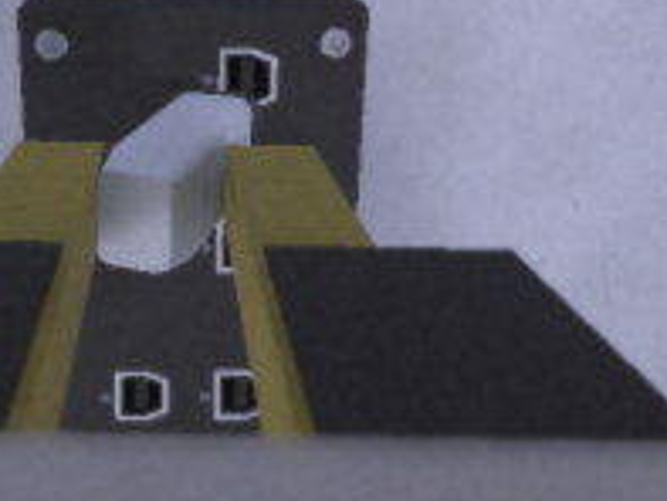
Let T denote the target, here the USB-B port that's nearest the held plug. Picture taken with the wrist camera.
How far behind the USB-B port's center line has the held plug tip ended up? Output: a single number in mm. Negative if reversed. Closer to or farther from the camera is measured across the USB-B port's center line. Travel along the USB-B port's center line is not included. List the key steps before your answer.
Leading end at (236,118), USB-B port at (247,79)
Gap along the axis ≈ 14.9 mm
Pushed straight in, it lands at (229,92)
Its miss has a component of 6.9 px away from the viewer
Scale that way ≈ 5.79 px/mm
Offset = 6.9 / 5.79 = 1.2 mm
So: 1.2
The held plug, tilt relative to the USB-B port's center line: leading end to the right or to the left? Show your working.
Leading end at (236,118)
30 mm back along its center line: (169,185)
If it were straight, that would be at (256,189)
The difference has a component of 82.0 px to the left
At about 8.11 px/mm, that's 82.0 / 8.11 = 10.1 mm
Its rear end leans asin(10.1 / 30) = 20° that way, so its leading end points to the right
So: right
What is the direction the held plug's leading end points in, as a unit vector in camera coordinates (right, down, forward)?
[0.34, -0.29, 0.89]
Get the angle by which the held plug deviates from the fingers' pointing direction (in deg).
21
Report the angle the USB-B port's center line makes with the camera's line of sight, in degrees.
16
